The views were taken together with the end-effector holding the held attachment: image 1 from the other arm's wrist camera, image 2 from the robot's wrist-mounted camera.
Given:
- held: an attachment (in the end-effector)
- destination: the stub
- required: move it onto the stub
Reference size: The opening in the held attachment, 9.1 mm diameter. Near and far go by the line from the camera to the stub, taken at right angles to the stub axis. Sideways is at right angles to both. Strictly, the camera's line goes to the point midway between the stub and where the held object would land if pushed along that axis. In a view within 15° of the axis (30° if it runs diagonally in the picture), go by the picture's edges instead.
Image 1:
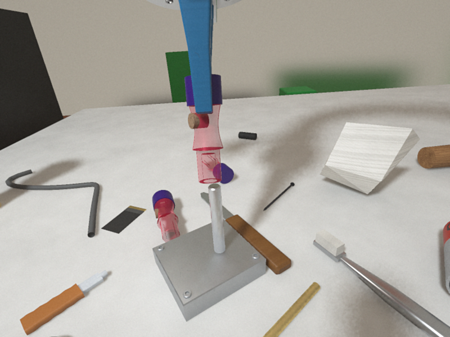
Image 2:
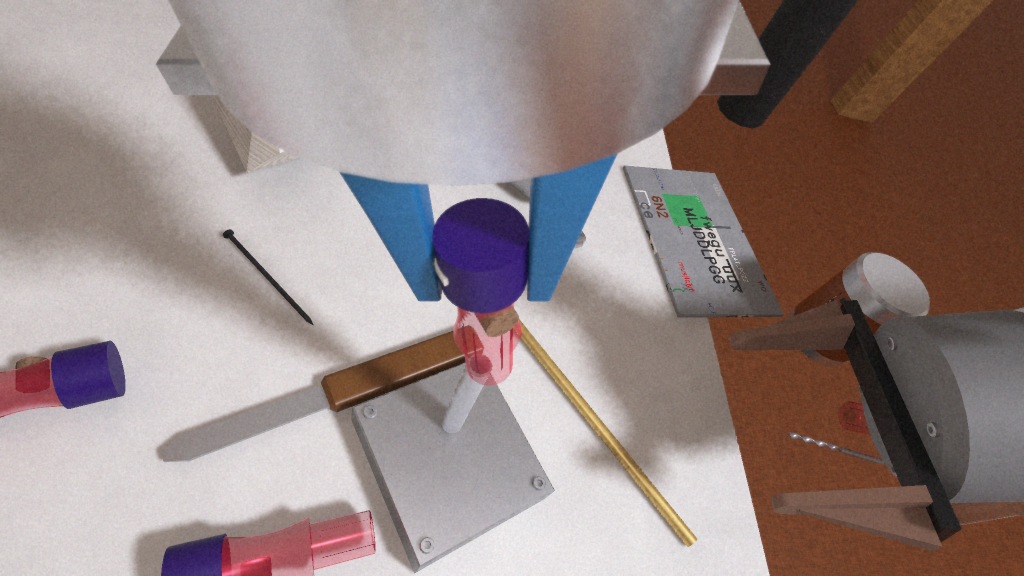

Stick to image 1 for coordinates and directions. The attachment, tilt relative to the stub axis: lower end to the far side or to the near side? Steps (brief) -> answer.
If it were straight, the attachment would be seen about 61° from end-on
It's seen about 76° from end-on
Its back end leans 76 - 61 = 15° to the far side, so its lower end points to the near side
Answer: Near side
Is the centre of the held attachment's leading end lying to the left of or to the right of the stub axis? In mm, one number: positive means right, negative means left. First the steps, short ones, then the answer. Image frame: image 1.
Lower end at (210, 180), stub at (214, 185)
Gap along the axis ≈ 5.3 mm
Pushed straight on, it lands at (210, 187)
Its miss has a component of 3.5 px left
Scale that way ≈ 1.46 px/mm
Offset = 3.5 / 1.46 = 2.4 mm
Answer: -2.4
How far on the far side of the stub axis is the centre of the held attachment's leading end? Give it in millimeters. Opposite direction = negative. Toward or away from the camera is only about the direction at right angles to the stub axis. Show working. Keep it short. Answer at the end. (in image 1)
Image 1: lower end at (210, 180), stub at (214, 185)
Image 2: lower end at (489, 364), stub at (480, 364)
Let g be the gap along the axis, d the offset away from image 1's camera, and s the offset to the right in image 1
s ≈ -2.4 mm
In image 1 it looks 3.6 mm out along the axis: 0.87 g + 0.5 d = 3.6
In image 2 it looks 2.8 mm across the axis (right is positive): -0.92 d - 0.4 s = 2.8
Solving: g = 5.3 mm, d = -2.0 mm
Answer: -2.0
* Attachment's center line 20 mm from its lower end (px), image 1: (208, 151)
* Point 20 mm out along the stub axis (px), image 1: (211, 159)
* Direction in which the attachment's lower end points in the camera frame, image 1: [0.06, 0.98, 0.20]
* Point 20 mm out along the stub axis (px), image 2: (493, 336)
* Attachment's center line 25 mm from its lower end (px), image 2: (486, 325)
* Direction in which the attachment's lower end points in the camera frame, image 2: [0.00, 0.58, 0.81]
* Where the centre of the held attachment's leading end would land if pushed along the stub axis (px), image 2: (486, 371)
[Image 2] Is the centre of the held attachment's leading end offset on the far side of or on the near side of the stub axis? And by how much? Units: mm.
1.4 mm to the near side
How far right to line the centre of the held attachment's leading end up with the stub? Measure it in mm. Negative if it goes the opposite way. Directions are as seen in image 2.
-2.8
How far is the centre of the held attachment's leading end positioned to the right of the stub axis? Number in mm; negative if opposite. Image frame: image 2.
+2.8
